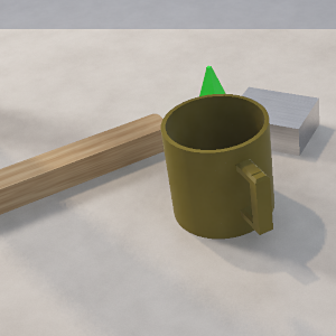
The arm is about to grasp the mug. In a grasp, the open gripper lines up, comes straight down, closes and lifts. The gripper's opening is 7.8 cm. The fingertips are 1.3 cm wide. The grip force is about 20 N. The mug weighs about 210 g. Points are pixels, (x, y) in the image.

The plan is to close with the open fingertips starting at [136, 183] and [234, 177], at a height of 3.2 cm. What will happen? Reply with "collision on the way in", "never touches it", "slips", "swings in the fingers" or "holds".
holds
